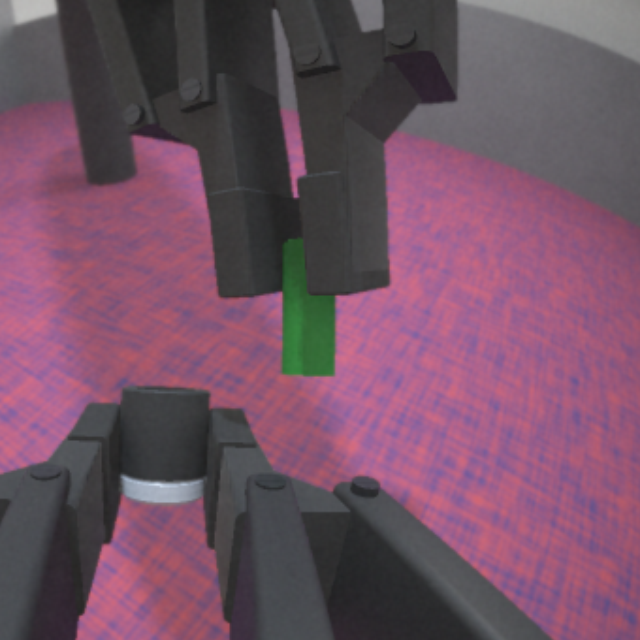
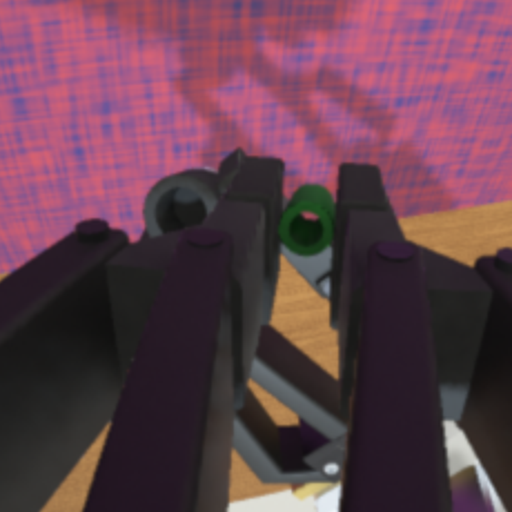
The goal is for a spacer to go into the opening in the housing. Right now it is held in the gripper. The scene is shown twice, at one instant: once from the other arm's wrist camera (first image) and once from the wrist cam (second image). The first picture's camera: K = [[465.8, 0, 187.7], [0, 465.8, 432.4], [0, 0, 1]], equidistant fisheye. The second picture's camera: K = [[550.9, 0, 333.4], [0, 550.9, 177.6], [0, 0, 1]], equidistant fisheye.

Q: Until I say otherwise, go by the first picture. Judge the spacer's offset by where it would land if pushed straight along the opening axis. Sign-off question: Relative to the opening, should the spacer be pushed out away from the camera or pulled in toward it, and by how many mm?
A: Out away from the camera, 13.5 mm

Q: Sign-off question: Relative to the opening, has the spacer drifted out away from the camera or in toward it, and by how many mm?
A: In toward the camera, 13.5 mm

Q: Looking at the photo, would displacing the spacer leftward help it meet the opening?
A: Yes

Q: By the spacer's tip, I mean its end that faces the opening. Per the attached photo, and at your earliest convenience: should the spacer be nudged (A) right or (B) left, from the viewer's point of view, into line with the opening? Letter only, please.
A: B

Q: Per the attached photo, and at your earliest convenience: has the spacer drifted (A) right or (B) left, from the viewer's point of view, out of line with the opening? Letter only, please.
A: A
